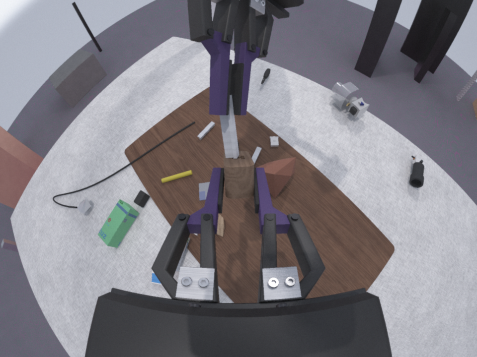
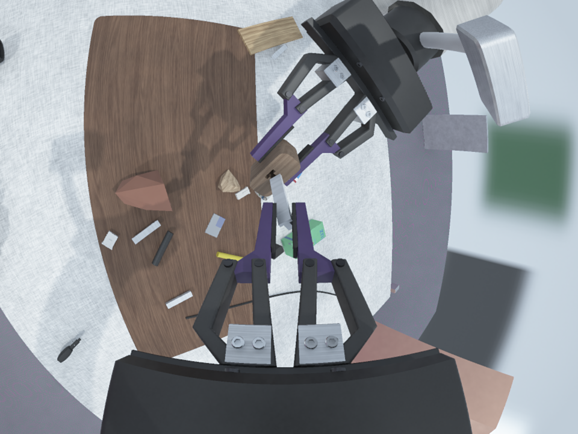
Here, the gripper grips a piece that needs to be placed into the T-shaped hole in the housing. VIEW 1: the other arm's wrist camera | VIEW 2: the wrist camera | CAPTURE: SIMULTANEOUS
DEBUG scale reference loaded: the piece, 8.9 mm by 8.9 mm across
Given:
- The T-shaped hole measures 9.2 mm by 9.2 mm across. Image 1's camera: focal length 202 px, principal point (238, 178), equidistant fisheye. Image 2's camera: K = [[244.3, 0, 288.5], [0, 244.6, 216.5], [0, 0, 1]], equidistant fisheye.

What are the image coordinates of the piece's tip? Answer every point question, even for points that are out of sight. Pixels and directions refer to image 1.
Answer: (232, 156)
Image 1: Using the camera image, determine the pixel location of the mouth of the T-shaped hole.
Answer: (238, 157)
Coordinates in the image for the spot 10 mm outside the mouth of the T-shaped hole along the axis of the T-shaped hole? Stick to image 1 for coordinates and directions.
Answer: (237, 144)
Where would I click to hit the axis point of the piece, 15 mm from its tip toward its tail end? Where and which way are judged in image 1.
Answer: (229, 137)
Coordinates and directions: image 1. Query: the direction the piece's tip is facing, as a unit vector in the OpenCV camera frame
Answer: [0.12, 0.91, 0.40]
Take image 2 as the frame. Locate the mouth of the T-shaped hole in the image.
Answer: (273, 176)
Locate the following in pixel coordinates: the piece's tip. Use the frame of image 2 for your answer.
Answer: (277, 180)
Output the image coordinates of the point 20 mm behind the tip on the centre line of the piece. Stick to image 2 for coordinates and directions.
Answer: (281, 198)
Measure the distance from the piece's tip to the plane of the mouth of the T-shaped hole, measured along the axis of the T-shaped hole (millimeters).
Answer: 1
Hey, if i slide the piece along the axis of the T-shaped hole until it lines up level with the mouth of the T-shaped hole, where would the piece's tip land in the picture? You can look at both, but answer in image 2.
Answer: (277, 179)
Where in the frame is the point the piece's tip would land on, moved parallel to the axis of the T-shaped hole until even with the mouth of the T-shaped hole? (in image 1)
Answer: (232, 157)
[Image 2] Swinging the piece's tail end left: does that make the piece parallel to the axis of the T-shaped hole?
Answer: yes
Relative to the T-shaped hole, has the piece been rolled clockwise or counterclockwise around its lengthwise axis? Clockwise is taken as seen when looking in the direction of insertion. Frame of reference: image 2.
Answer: clockwise
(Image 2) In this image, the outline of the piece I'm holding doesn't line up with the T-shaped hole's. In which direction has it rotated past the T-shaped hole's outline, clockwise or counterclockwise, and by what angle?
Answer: Clockwise, 15°.
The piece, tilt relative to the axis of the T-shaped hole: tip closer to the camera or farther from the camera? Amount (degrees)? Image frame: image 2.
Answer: 3° closer
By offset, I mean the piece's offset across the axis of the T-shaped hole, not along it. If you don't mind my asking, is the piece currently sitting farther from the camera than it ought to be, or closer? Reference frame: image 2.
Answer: farther
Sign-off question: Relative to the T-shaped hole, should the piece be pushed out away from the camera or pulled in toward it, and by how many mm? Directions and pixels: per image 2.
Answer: In toward the camera, 3 mm
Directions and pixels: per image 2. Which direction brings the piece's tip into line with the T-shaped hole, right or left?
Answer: left
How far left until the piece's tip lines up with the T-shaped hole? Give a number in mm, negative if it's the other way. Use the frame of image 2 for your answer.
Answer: 3
